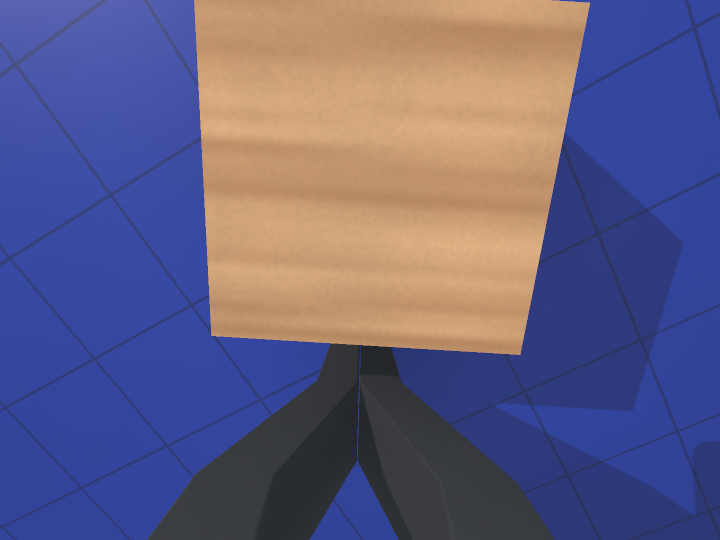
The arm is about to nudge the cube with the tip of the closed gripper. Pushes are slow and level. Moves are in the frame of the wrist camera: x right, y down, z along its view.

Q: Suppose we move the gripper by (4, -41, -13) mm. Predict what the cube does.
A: It slides along with almost no turn.
